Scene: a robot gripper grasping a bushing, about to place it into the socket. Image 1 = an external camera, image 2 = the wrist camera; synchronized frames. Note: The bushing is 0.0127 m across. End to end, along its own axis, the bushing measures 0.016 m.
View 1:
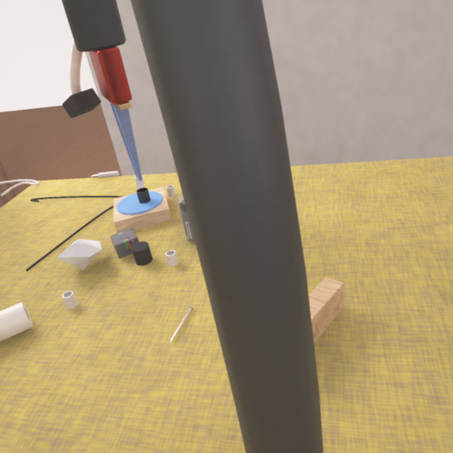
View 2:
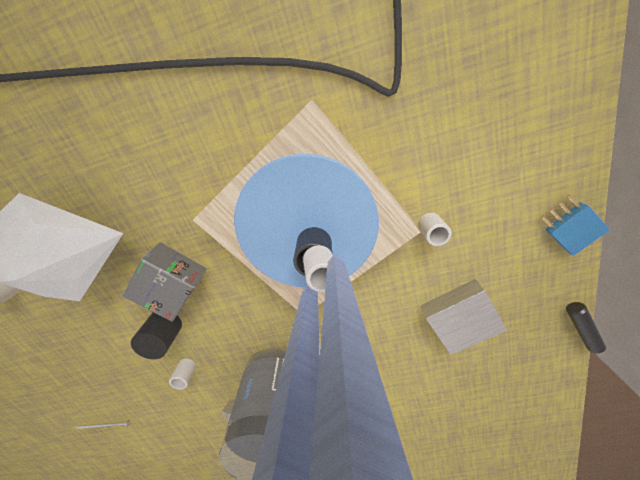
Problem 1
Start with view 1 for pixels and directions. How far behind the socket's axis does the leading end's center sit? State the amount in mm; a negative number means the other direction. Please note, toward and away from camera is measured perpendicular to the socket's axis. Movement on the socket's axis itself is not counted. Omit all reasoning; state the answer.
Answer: 4.1
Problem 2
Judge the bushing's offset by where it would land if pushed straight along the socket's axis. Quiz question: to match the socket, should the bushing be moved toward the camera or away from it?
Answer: Toward it
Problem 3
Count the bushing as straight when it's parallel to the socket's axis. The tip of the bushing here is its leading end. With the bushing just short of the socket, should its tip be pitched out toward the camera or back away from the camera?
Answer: Back away from the camera
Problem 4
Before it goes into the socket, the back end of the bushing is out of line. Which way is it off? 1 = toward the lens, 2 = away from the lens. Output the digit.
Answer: 2
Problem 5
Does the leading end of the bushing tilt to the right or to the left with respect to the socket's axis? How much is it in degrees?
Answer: Left, 4.1°
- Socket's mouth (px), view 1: [141, 190]
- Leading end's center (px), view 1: [140, 187]
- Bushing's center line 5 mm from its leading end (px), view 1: [140, 183]
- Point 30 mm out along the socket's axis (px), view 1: [136, 171]
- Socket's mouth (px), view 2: [312, 261]
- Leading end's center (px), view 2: [318, 259]
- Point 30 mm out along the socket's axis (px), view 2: [309, 304]
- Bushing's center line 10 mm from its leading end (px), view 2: [320, 270]
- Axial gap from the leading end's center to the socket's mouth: 3.4 mm
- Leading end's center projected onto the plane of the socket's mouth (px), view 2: [318, 255]
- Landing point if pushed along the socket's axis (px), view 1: [141, 189]
